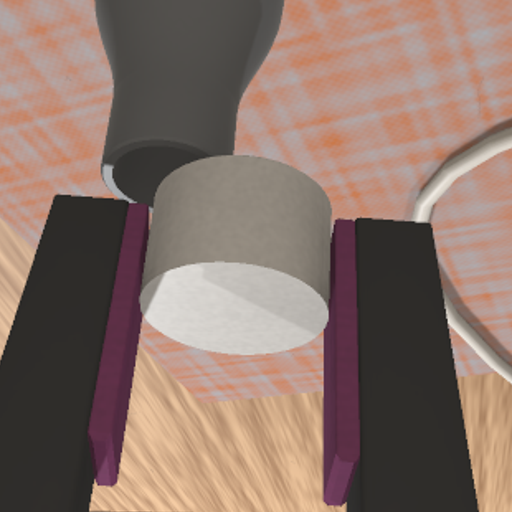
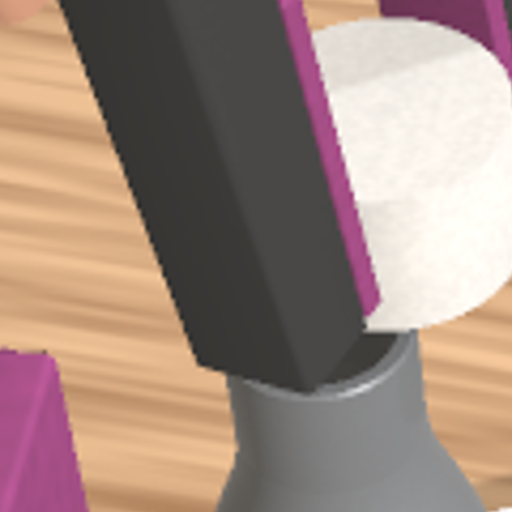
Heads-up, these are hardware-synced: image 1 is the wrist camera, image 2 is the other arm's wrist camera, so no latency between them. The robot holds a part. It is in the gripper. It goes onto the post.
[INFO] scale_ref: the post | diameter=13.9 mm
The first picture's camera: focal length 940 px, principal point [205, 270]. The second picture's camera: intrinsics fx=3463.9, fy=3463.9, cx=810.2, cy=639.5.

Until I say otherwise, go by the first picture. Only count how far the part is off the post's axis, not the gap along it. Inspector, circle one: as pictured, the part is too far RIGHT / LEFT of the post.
Right

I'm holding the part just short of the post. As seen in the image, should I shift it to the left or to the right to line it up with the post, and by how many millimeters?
To the left, 8.4 mm

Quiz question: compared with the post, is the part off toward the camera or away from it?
Away from it

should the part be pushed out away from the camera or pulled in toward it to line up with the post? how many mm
pulled in toward the camera, 1.1 mm

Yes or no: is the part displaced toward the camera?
No
